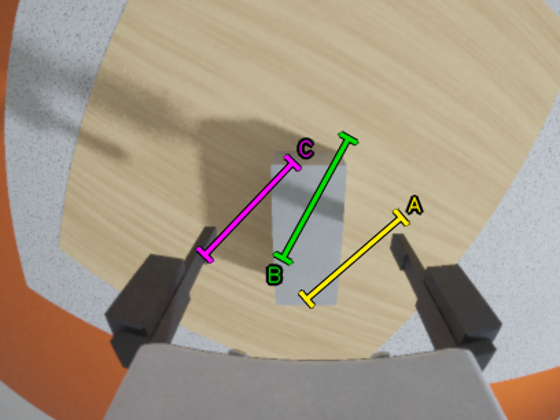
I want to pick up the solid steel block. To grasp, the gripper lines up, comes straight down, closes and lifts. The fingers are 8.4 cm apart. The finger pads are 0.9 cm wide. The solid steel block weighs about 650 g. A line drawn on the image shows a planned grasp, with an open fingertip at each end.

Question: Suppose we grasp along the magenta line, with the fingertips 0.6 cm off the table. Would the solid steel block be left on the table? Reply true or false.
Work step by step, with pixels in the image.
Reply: Open fingertips: (204, 254) and (292, 162)
Way in: a finger hits the solid steel block at (286, 166).
Answer: true
